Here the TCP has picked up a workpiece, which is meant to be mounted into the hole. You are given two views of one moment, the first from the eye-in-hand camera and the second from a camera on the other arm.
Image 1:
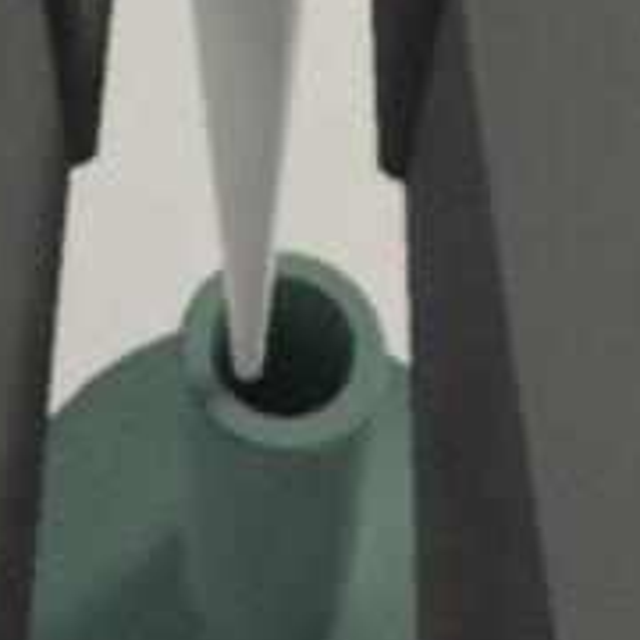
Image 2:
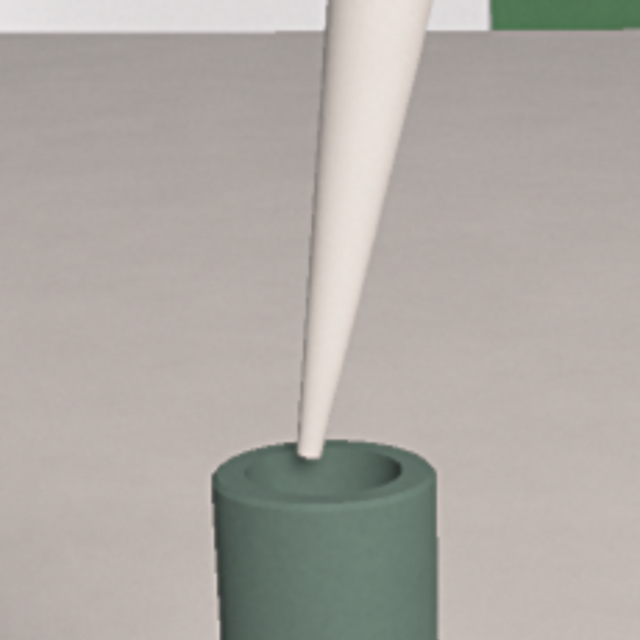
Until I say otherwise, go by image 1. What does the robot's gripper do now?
Swing the workpiece's back end 11.0 degrees closer to the camera, pivoting on its tip. Shift the workpiece 3 mm right and 2 mm farther from the camera. Then slide it straight in.

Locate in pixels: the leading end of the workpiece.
(247, 368)

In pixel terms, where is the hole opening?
(282, 344)

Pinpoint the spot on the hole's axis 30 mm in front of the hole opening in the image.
(297, 112)

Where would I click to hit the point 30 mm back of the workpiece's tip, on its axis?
(249, 64)

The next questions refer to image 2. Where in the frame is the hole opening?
(324, 470)

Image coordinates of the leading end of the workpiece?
(308, 453)

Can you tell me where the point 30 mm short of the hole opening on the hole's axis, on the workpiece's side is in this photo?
(307, 19)

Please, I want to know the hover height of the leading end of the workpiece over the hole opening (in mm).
0 mm

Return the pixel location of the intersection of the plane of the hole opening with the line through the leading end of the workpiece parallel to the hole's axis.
(308, 457)

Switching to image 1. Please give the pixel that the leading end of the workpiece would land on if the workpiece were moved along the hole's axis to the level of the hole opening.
(247, 370)
